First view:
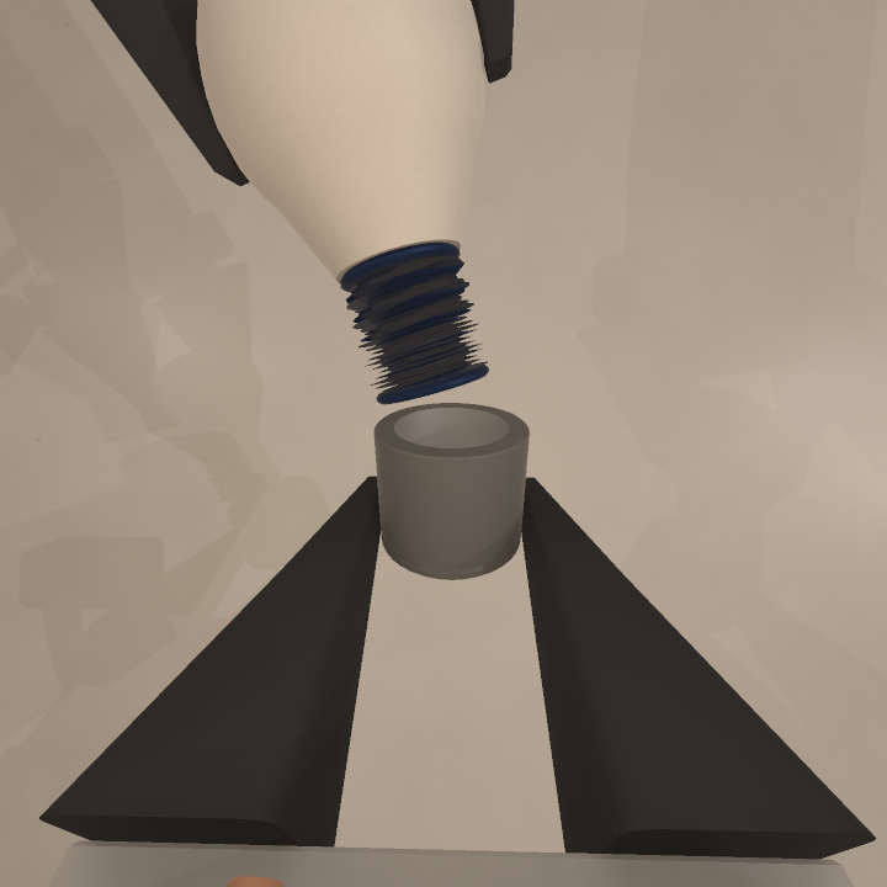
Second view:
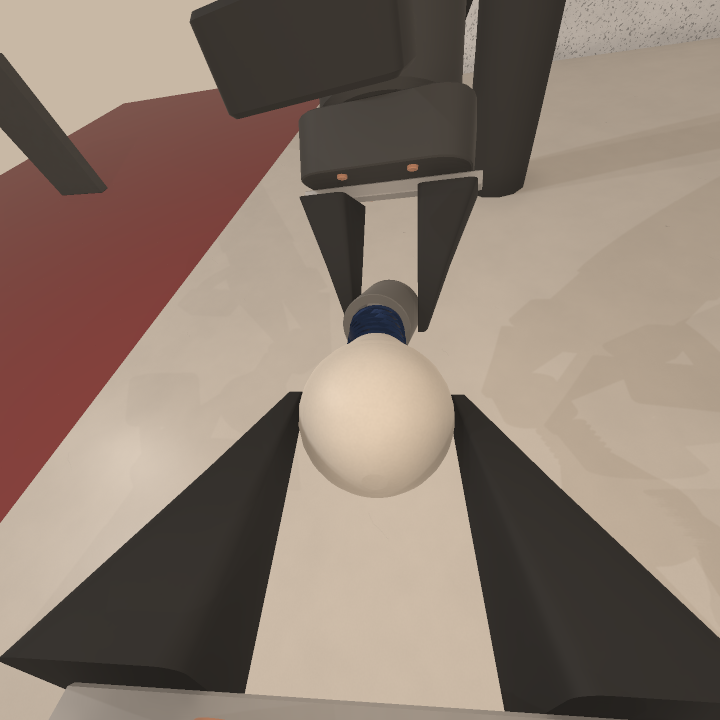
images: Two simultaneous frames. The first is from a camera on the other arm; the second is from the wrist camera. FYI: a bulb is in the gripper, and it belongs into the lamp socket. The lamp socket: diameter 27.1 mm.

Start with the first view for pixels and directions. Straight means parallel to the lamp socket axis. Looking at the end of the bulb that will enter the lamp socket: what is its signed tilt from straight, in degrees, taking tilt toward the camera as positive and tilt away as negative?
9.9°

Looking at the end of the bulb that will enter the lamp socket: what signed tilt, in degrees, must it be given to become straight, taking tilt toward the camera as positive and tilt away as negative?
-9.9°

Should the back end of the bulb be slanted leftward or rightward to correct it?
It should be slanted rightward.

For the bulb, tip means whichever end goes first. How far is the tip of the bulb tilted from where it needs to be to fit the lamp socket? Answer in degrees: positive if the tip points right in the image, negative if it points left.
+15.3°

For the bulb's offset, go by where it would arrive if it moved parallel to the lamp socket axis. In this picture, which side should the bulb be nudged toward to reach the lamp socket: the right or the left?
It should be nudged toward the right.

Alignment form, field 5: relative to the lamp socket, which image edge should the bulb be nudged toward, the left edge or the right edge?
Right edge

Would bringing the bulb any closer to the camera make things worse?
Yes
